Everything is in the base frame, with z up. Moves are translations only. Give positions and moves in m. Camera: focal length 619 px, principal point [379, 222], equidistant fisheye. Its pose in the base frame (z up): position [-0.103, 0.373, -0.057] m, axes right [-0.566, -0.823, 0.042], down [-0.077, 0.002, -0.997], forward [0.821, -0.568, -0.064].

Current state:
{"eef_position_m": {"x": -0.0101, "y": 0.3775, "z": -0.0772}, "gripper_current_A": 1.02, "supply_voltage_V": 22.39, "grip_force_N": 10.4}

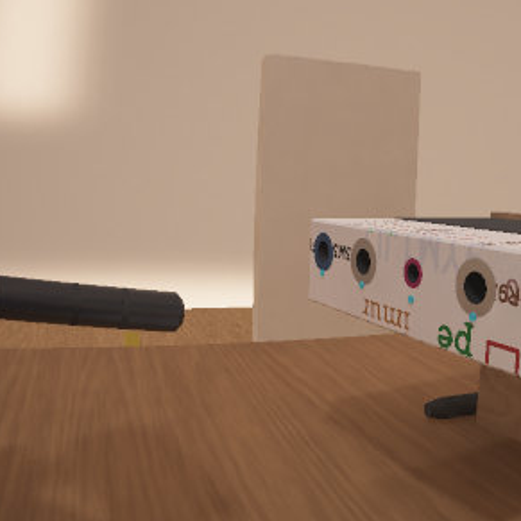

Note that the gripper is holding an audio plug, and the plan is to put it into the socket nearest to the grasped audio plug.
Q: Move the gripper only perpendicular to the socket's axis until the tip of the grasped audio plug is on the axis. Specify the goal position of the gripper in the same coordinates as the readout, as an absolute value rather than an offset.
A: {"x": -0.0085, "y": 0.3775, "z": -0.0772}
